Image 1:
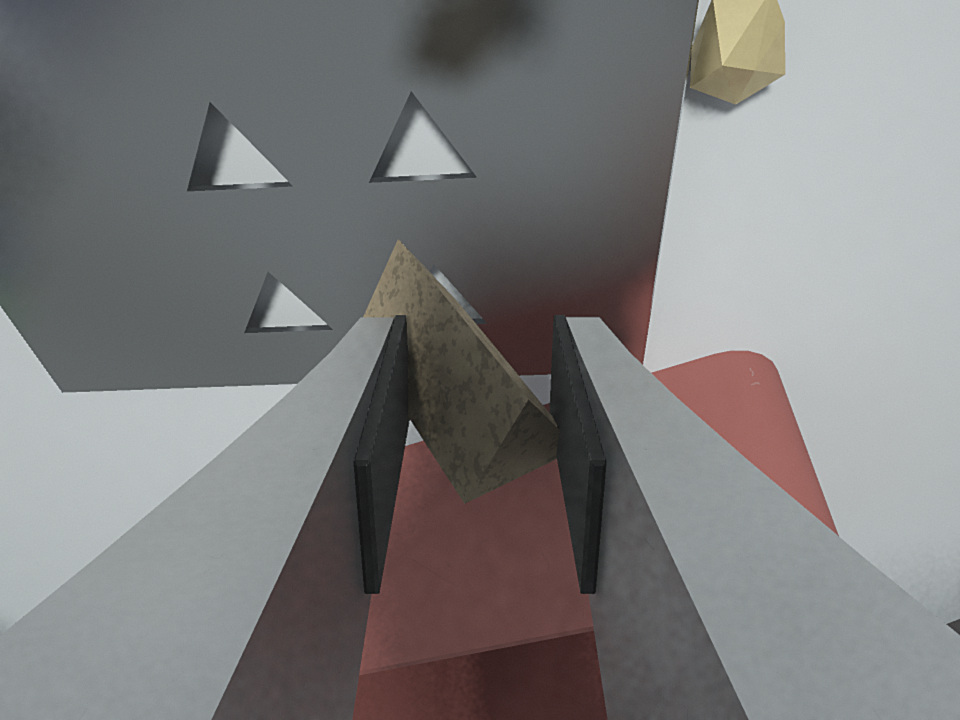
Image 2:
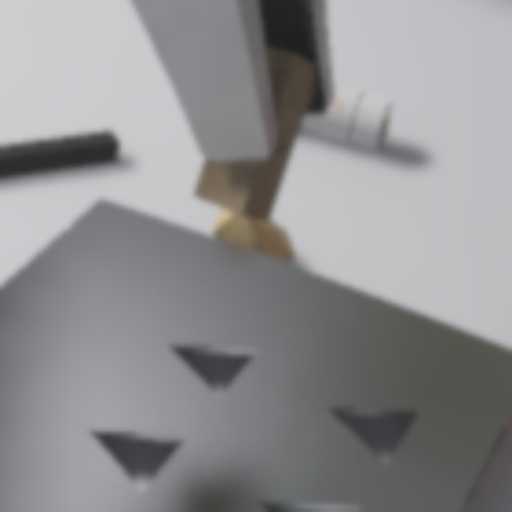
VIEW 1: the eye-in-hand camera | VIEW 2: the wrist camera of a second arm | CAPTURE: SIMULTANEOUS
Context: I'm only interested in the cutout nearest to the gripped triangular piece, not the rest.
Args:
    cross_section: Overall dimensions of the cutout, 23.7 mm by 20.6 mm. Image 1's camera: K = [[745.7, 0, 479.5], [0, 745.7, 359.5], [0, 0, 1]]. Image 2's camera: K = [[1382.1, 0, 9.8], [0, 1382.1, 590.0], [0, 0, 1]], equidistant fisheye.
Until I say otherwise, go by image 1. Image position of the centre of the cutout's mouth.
(419, 152)
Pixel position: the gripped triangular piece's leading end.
(403, 292)
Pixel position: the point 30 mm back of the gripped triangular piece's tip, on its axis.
(493, 410)
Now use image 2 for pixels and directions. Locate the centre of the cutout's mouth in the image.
(215, 363)
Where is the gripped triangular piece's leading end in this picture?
(234, 211)
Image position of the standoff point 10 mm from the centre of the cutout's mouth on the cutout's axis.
(220, 331)
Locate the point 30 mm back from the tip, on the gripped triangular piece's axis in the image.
(274, 89)
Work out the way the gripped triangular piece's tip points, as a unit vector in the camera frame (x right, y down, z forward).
[-0.29, 0.89, 0.35]
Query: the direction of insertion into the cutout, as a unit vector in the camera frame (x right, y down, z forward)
[-0.02, 0.68, 0.73]
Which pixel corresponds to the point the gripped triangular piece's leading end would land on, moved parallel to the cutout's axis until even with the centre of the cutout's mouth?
(213, 362)
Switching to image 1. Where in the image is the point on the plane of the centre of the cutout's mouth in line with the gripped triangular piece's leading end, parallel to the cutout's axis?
(418, 150)
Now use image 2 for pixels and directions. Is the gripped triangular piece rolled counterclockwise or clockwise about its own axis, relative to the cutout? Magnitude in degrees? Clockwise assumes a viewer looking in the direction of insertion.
Clockwise, 3 degrees
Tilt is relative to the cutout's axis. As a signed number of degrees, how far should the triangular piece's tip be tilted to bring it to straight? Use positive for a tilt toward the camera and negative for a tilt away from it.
-28°
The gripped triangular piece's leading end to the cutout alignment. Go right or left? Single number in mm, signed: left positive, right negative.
-1
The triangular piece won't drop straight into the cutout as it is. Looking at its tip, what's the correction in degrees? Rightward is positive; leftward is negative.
+11°
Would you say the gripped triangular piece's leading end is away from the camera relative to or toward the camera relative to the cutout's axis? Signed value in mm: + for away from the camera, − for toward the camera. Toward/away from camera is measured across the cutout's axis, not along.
0
